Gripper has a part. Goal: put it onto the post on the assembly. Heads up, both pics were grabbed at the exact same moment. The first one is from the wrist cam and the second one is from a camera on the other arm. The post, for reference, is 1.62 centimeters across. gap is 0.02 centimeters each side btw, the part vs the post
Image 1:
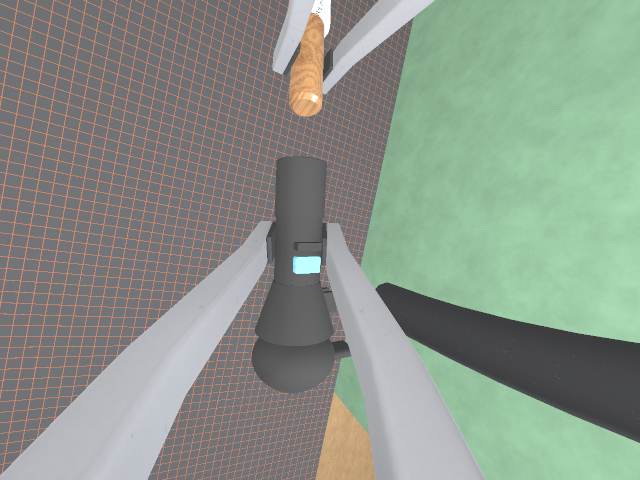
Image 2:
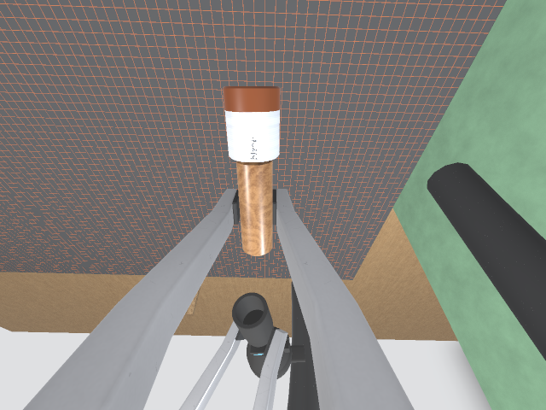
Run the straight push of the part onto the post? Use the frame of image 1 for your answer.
Not yet. Tilt the part's tail end 17° nearer to the camera, pivoting on its leading end. Shift the part 11 mm further from the camera. Then push it straight on.
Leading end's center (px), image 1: (301, 162)
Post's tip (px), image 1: (305, 108)
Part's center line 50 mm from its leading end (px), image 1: (296, 280)
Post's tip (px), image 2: (257, 249)
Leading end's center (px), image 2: (249, 309)
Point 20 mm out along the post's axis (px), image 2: (258, 276)
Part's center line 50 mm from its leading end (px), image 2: (263, 339)
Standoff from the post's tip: 35 mm
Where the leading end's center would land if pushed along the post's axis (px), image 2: (246, 261)
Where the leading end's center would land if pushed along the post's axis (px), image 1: (305, 90)
